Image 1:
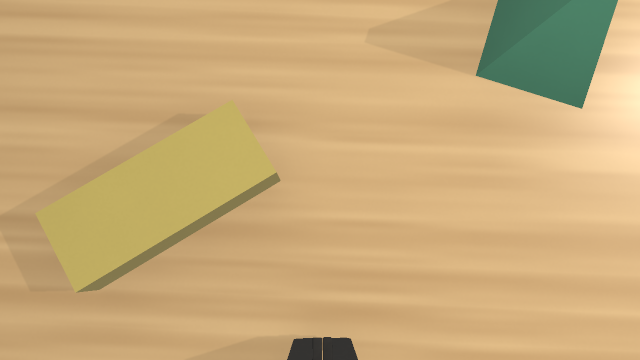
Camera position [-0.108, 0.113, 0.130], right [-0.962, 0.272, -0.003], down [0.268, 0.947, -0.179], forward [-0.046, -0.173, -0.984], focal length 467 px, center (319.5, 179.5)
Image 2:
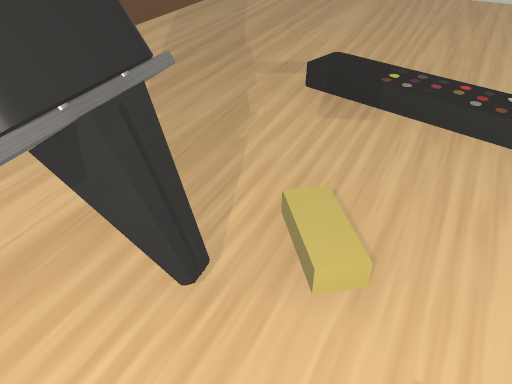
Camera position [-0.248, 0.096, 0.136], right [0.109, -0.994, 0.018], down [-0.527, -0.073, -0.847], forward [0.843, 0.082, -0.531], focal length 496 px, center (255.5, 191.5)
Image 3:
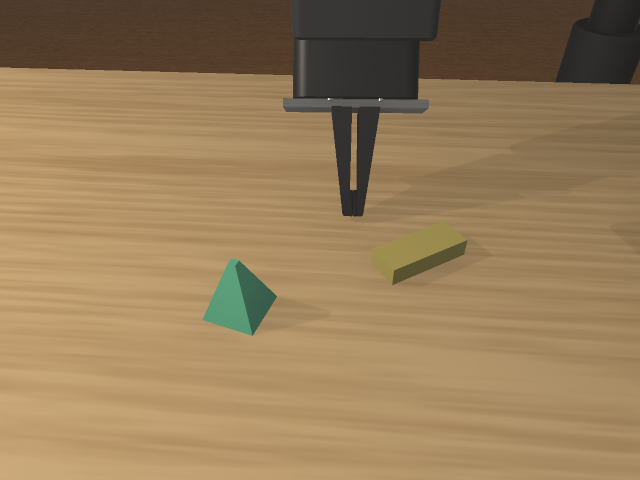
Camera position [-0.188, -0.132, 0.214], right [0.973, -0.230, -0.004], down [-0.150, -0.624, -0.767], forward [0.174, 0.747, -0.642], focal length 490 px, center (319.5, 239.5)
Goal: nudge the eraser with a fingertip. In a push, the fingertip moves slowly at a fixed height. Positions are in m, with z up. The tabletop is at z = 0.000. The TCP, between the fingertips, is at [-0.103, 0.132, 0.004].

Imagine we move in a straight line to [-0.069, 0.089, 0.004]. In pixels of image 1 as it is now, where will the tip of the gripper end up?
[157, 221]

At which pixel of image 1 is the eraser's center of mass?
[164, 196]

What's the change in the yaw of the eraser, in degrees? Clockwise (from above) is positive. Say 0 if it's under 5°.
22

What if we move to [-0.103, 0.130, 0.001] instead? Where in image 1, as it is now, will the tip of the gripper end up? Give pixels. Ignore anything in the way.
[319, 334]

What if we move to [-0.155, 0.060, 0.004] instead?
[429, 41]
